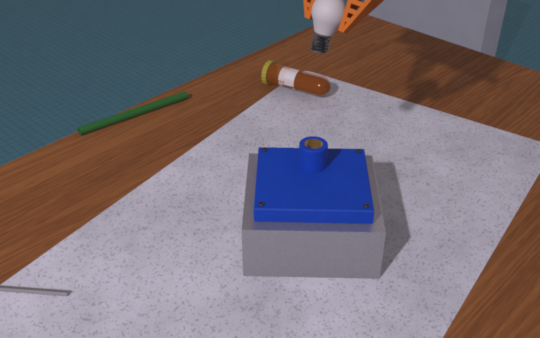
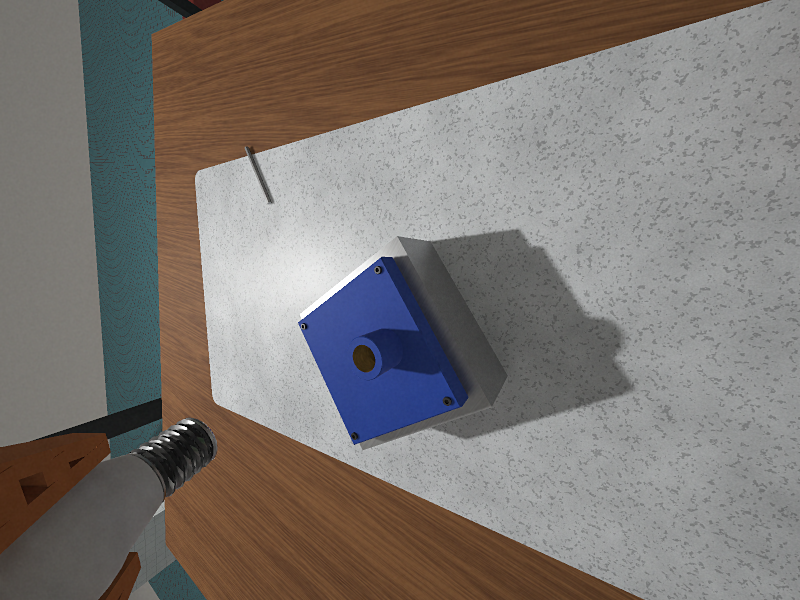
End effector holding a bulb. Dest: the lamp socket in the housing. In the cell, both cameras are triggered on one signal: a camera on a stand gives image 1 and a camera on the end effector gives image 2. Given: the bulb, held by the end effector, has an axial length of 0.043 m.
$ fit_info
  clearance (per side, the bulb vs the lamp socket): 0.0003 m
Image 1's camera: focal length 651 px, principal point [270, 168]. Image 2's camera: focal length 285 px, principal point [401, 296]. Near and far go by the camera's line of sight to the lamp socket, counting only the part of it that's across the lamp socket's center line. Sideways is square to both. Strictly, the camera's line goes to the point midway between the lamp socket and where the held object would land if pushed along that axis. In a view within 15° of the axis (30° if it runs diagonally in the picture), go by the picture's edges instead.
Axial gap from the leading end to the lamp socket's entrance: 79 mm
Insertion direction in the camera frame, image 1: [0.00, 0.81, 0.58]
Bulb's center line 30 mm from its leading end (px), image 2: [32, 559]
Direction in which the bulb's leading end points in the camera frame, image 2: [0.27, -0.21, 0.94]
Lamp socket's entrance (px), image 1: [313, 143]
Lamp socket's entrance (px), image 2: [363, 358]
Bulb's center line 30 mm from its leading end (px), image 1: [329, 11]
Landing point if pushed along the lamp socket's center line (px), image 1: [314, 140]
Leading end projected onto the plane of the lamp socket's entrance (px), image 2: [371, 356]
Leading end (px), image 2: [198, 439]
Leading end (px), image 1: [318, 50]
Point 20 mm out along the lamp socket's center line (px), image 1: [314, 122]
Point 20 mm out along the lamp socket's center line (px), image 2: [336, 371]
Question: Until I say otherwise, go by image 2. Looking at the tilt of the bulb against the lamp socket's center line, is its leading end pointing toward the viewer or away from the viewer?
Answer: Away
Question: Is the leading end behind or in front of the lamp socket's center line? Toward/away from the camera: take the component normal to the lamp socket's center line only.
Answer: In front
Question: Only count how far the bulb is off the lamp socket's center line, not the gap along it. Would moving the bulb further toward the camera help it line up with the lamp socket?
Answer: No
